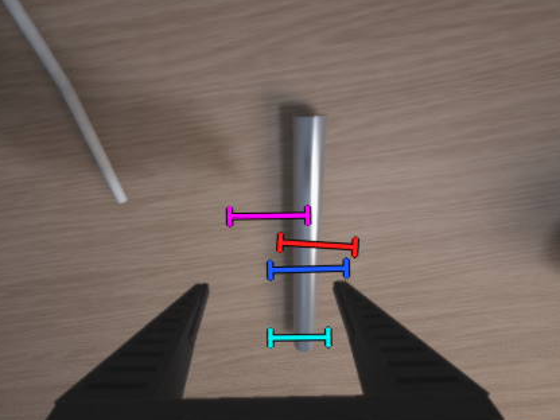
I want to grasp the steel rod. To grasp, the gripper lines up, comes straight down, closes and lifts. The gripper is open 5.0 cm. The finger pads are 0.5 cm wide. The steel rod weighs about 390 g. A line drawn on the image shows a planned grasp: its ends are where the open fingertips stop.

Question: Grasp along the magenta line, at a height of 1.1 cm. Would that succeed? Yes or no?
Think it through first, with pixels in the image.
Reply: Open fingertips: [229, 216] and [307, 215]
Way in: a finger hits the steel rod at [309, 222].
Answer: No
